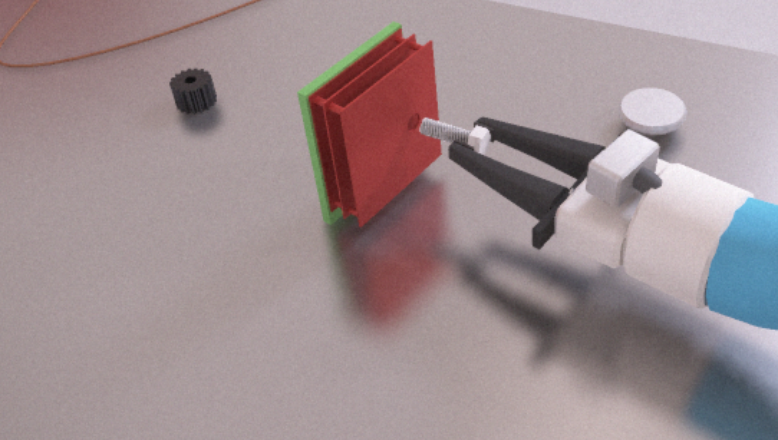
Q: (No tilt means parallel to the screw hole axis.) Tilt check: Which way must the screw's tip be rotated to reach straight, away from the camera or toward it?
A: The tip must be rotated 7° away from the camera.

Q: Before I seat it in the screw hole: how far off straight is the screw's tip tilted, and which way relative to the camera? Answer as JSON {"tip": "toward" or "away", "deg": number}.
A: {"tip": "toward", "deg": 7}

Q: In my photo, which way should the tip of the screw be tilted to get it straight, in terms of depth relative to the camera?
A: Away from the camera

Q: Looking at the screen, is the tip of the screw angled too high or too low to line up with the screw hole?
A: Too low

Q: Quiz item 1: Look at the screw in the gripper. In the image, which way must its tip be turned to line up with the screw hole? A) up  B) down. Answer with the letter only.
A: A

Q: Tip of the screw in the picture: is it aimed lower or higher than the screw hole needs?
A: lower
